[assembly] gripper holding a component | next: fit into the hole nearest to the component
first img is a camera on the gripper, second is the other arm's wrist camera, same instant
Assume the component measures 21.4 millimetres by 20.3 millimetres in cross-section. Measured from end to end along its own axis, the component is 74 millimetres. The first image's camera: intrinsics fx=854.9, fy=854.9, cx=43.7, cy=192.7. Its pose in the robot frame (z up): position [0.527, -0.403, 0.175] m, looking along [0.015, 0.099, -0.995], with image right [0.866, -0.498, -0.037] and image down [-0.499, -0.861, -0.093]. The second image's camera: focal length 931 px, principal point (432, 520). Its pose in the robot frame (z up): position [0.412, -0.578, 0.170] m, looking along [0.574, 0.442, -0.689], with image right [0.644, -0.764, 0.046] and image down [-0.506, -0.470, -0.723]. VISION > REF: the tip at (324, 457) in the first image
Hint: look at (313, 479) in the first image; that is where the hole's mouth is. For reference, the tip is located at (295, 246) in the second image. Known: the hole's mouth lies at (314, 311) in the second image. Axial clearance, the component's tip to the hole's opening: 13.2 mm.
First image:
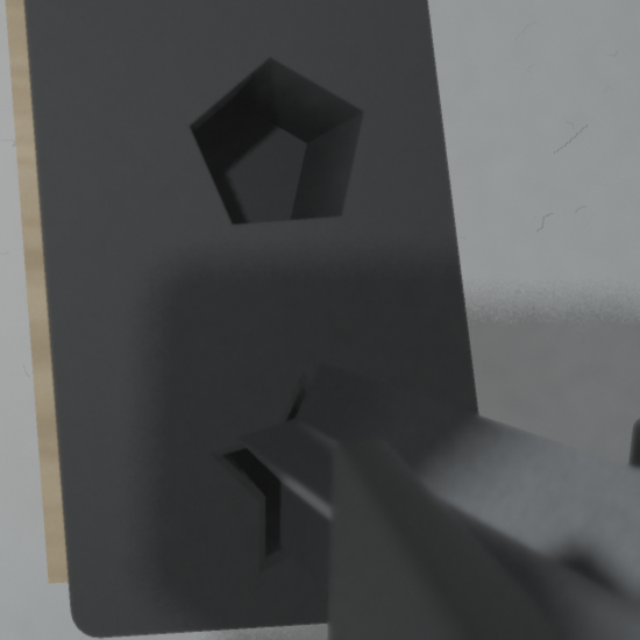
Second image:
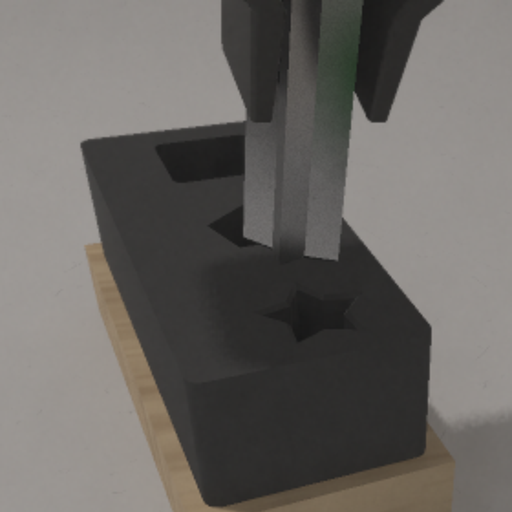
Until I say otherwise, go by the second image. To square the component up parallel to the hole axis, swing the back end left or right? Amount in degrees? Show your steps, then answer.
Tip at (295, 246)
30 mm back along its center line: (303, 107)
If it were straight, that would be at (286, 106)
The difference has a component of 16.9 px right
At about 5.09 px/mm, that's 16.9 / 5.09 = 3.3 mm
Its back end leans asin(3.3 / 30) = 6° that way, so its tip points left
So: Left, 6 degrees

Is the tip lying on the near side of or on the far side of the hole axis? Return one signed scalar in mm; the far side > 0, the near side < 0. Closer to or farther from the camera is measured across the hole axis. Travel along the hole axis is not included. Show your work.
The second image: tip at (295, 246), hole at (314, 311)
The first image: tip at (324, 457), hole at (313, 479)
Let g be the gap along the axis, d the offset away from the second image's camera, and s the offset to the right in the second image
s ≈ -3.4 mm
In the second image it looks 13.9 mm out along the axis: 0.86 g + 0.52 d = 13.9
In the first image it looks -2.8 mm across the axis (down is positive): -0.88 d - 0.47 s = -2.8
Solving: g = 13.1 mm, d = 5.0 mm
So: 5.0

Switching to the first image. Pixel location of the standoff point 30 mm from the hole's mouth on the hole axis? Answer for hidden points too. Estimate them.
(399, 553)

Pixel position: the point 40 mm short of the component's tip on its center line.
(549, 594)

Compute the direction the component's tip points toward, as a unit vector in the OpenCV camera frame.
[-0.07, 0.06, 1.00]

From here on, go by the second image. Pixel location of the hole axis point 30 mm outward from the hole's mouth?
(307, 182)

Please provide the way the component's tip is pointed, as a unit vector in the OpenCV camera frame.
[-0.16, 0.72, 0.67]

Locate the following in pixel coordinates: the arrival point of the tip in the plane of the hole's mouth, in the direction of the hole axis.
(298, 300)

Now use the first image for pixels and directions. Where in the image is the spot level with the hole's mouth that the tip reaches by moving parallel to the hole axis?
(296, 435)

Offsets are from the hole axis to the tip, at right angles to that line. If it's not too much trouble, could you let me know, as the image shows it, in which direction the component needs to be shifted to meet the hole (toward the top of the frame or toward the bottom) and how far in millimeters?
Toward the bottom of the frame, 5.6 mm
